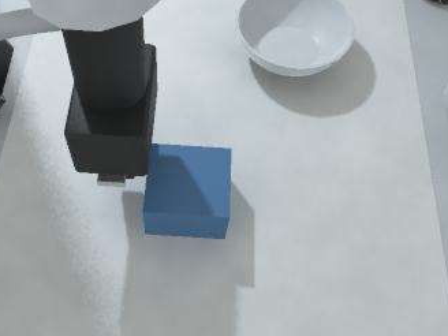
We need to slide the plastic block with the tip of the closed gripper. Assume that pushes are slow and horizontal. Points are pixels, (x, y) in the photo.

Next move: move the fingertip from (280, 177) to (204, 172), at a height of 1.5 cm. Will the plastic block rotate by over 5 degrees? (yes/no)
yes
